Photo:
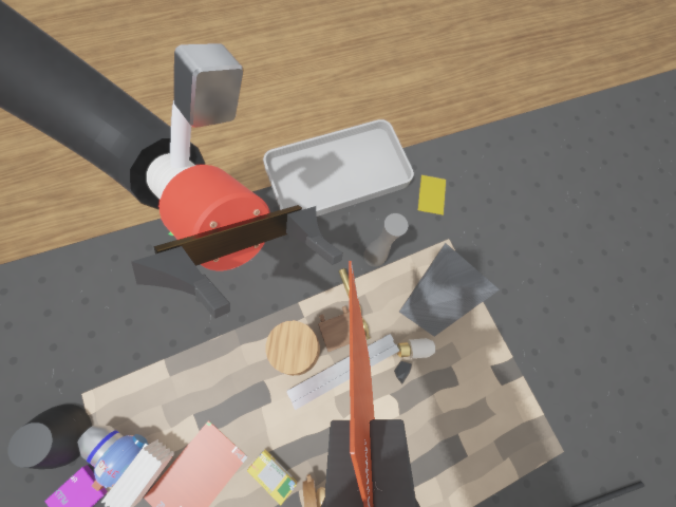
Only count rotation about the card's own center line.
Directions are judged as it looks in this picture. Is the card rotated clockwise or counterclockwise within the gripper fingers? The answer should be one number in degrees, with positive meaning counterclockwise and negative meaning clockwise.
7
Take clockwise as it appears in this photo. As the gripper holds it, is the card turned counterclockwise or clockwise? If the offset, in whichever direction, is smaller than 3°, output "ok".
counterclockwise
